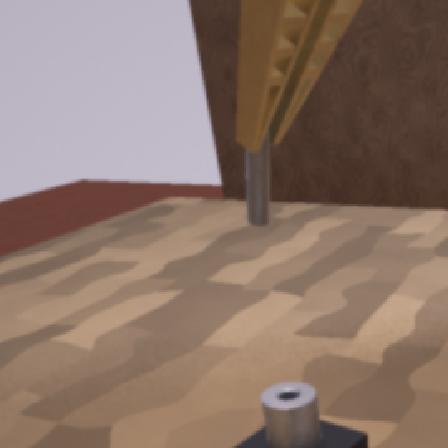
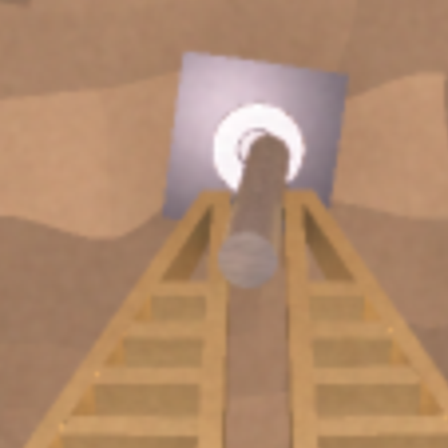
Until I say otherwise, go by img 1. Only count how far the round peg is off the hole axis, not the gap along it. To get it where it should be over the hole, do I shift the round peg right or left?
right

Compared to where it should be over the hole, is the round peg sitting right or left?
left

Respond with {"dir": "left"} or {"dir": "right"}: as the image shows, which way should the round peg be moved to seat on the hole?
{"dir": "right"}

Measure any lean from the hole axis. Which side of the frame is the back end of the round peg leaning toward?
Right

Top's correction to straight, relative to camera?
12° away from the camera.
